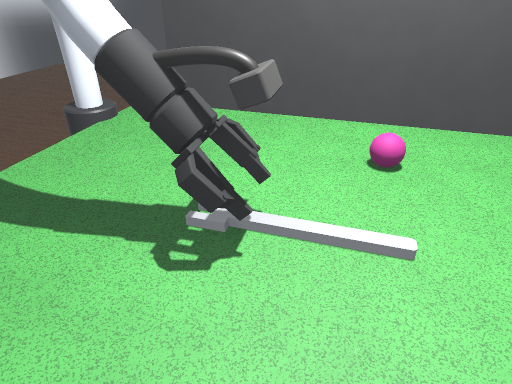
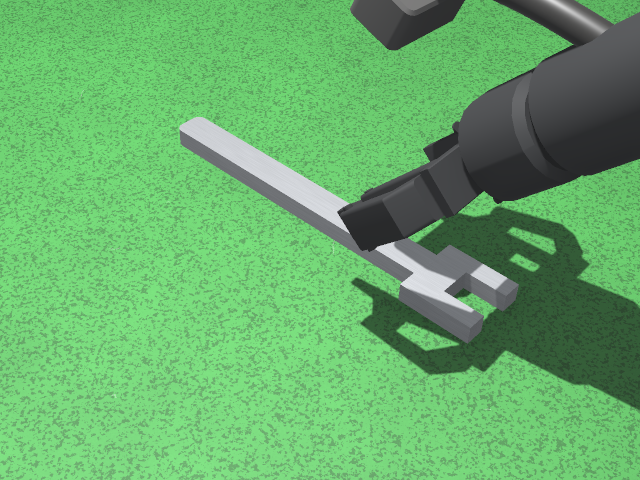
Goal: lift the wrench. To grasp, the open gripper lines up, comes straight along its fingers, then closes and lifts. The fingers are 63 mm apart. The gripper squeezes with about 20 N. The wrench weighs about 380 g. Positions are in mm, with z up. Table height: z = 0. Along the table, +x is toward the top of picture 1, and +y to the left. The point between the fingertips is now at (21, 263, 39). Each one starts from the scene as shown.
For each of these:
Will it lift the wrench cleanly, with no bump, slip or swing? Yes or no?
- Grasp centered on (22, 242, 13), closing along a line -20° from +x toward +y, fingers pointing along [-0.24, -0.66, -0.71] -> Yes
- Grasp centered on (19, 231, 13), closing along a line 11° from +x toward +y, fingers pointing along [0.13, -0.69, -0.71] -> No
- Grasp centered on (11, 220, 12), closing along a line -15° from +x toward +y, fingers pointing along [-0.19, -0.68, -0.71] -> Yes
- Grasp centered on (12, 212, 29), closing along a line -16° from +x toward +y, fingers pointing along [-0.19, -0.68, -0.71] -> No
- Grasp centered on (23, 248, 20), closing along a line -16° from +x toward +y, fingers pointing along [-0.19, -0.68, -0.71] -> No
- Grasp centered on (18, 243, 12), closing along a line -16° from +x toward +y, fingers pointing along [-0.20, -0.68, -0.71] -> Yes
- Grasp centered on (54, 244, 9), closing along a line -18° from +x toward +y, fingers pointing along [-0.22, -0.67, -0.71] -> No
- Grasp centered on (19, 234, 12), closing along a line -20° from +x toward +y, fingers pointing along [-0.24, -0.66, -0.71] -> Yes
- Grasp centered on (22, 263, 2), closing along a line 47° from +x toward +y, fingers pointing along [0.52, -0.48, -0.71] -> No
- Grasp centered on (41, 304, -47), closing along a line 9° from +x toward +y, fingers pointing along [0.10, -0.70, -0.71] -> No
